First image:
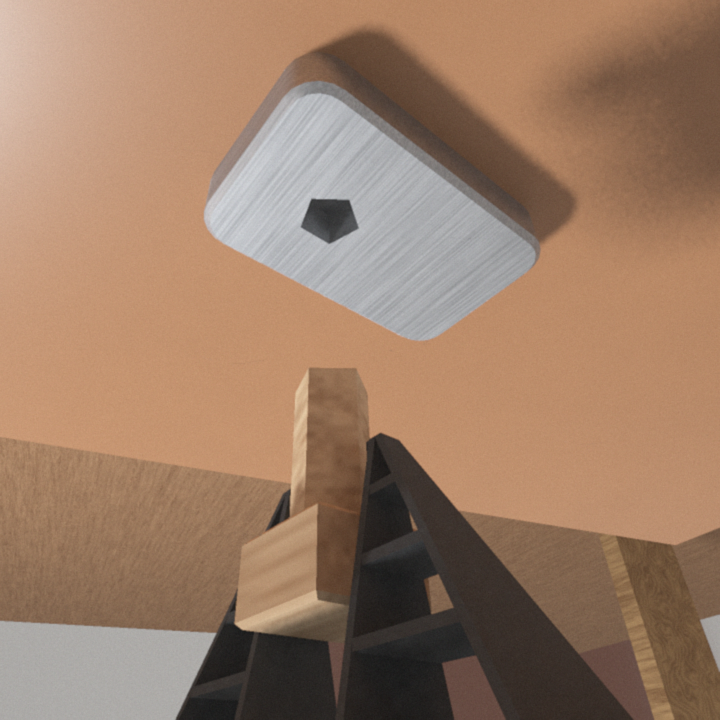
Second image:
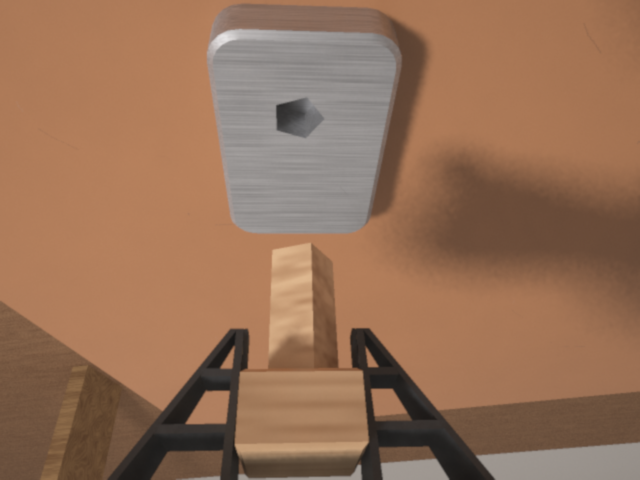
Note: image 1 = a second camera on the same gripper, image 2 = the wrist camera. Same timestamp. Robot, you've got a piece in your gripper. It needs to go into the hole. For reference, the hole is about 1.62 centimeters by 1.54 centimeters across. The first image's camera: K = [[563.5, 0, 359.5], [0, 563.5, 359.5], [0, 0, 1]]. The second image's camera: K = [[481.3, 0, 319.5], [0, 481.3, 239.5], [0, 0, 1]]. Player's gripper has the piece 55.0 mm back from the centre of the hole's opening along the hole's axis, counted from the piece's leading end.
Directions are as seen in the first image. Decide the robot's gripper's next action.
It's lined up and straight, so slide it straight in.
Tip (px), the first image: (331, 386)
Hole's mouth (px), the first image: (329, 220)
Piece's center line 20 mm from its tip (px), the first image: (332, 472)
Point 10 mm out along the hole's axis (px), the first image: (330, 244)
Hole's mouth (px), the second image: (298, 118)
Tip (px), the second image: (299, 261)
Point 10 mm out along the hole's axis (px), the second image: (298, 139)
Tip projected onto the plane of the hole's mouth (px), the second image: (298, 118)
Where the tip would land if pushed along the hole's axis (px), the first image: (330, 219)
